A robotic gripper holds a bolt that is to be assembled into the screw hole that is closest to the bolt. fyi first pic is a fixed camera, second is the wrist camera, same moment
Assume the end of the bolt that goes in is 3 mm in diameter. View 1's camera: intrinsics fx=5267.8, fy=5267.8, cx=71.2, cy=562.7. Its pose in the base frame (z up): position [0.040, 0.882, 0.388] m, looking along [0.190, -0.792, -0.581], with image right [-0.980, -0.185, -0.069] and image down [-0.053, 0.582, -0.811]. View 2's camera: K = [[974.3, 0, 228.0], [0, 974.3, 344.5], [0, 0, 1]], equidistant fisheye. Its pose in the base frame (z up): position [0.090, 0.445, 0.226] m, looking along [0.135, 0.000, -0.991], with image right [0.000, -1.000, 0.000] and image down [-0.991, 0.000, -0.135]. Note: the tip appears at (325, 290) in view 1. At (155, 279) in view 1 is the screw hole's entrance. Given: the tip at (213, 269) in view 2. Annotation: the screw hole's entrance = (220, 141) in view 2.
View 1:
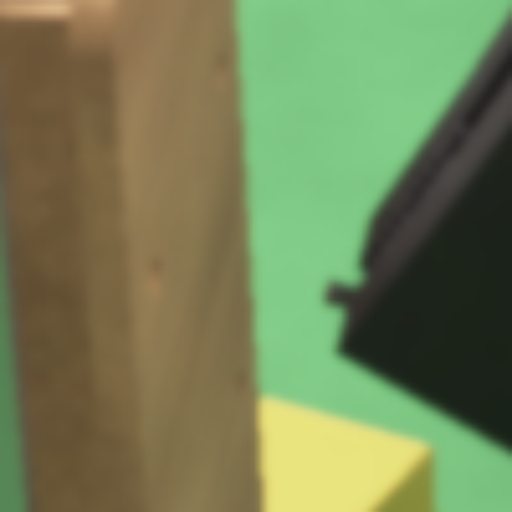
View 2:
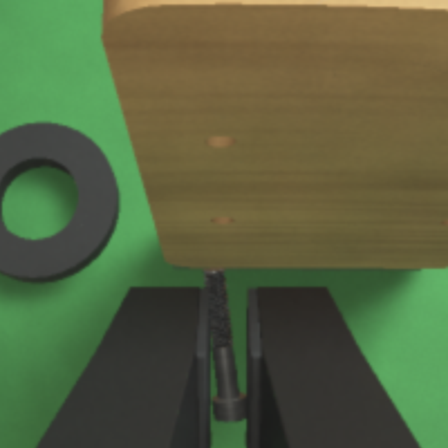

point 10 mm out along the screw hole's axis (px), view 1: (254, 283)
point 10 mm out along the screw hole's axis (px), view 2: (220, 213)
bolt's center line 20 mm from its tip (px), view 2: (231, 417)
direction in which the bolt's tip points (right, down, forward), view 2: [-0.12, -0.97, -0.22]
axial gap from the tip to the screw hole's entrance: 17.4 mm
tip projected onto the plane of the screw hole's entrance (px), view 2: (214, 141)
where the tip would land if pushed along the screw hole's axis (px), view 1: (154, 283)

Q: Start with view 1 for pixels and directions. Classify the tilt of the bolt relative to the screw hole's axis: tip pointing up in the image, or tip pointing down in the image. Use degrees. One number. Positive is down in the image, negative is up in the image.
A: -13

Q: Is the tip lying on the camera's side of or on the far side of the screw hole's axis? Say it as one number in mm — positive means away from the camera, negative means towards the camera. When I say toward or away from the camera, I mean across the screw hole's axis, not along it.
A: -0.7

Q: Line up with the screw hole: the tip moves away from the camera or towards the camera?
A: away

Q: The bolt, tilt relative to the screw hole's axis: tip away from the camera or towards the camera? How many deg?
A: towards, 17°

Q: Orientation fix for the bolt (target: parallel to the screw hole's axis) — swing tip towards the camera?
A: no

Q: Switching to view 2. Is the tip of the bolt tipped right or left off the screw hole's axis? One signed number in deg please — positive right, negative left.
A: -7

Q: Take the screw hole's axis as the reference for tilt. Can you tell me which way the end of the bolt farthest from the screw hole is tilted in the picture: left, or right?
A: Right

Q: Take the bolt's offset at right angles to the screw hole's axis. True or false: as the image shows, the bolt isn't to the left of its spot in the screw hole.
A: False

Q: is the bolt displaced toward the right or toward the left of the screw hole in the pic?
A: toward the left

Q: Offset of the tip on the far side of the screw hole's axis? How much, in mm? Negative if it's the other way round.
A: 0.0
